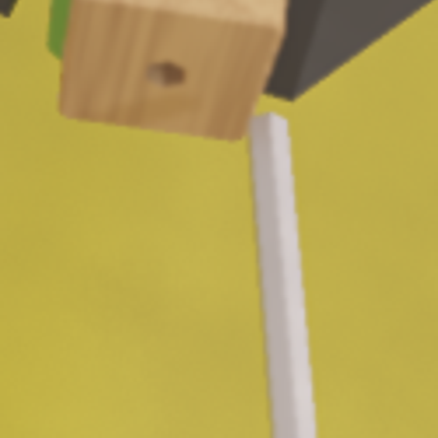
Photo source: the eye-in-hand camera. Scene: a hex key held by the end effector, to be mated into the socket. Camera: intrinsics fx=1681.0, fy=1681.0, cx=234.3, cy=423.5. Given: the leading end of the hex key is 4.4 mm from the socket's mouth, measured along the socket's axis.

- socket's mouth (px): x=166, y=74
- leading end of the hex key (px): x=266, y=123
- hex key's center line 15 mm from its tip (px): x=279, y=276
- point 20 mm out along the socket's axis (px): x=154, y=279
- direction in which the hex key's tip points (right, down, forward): [-0.06, -0.90, 0.44]
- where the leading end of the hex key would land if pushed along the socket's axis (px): x=267, y=80
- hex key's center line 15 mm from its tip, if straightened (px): x=262, y=279
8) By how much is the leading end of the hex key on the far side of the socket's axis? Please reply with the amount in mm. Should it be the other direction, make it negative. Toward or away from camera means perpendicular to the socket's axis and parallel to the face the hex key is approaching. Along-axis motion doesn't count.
0.1
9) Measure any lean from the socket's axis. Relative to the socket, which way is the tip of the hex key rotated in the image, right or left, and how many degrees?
Left, 5 degrees
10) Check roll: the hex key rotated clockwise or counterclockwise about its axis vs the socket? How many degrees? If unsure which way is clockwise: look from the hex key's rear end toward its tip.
Unclear from this view: probably between 10° clockwise and 22° counterclockwise. I'd look again from closer, or from another side.
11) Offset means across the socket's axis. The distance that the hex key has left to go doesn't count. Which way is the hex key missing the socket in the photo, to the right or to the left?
It's missing it to the right.
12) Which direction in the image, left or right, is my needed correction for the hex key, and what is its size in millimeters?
Left, 8.6 mm
